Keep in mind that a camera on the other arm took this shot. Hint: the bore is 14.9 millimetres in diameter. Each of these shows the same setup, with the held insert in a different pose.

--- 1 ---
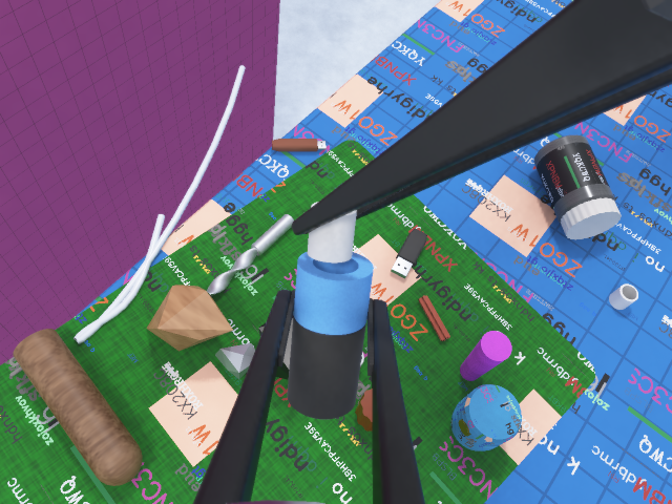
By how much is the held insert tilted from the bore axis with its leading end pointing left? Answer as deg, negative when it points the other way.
0
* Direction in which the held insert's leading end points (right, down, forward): [-0.09, 0.93, 0.35]

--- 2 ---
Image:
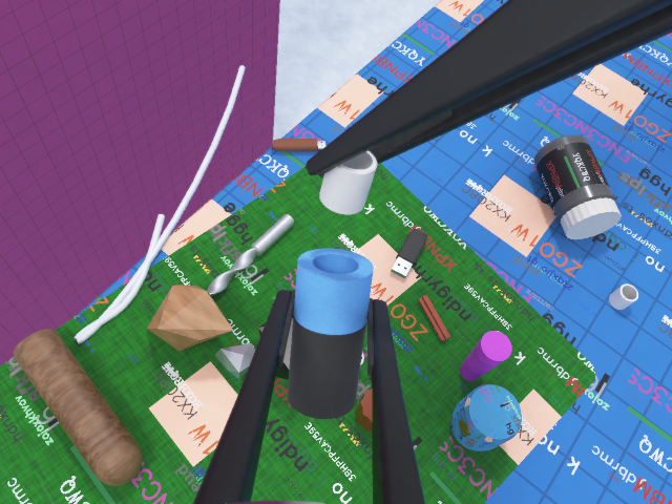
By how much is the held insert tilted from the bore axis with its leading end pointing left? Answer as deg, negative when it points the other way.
8
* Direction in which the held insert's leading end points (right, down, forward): [-0.21, 0.71, 0.67]
